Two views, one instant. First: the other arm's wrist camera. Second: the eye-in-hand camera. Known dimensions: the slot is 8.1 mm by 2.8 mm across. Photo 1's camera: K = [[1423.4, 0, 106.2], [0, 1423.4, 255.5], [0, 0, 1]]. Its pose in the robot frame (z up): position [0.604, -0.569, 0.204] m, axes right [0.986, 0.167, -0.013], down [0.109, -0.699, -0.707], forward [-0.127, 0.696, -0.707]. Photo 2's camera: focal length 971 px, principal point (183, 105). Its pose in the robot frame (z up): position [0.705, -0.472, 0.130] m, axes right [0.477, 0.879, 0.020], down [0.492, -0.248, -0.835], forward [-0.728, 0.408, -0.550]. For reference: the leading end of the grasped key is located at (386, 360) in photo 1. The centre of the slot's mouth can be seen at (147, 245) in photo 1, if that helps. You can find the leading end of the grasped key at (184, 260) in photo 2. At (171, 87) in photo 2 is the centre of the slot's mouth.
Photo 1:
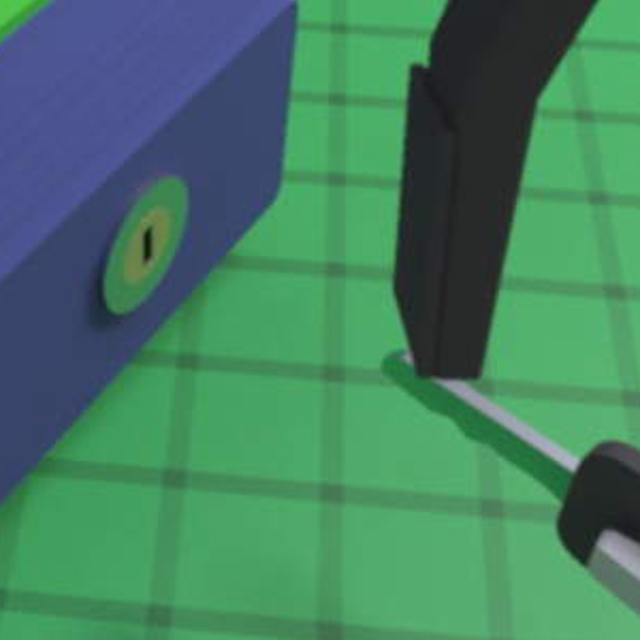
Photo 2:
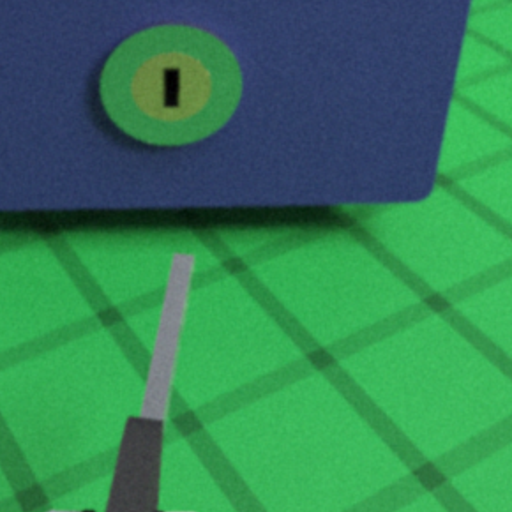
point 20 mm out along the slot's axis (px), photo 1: (252, 296)
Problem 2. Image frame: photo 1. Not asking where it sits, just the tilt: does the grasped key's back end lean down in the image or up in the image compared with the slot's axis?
down
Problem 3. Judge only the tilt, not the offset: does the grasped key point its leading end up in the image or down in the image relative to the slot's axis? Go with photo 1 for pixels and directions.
up
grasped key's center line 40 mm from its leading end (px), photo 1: (620, 517)
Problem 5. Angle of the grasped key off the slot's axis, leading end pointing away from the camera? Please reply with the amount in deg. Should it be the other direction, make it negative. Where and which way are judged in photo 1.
7
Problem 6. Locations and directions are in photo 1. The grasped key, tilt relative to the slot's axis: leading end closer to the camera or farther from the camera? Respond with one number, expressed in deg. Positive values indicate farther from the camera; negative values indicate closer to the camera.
7
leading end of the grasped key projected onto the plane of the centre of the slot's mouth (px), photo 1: (147, 245)
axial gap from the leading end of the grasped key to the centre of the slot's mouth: 43.5 mm
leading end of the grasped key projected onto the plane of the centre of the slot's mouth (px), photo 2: (171, 87)
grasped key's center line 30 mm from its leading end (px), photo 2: (148, 447)
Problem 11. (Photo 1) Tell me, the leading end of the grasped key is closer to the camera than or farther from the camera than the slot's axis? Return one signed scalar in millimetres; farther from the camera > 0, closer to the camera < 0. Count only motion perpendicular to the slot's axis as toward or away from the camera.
0.0
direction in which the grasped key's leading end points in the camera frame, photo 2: [0.13, -0.54, 0.83]
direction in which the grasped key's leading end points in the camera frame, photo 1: [-0.70, -0.50, 0.51]
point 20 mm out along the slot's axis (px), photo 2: (176, 156)
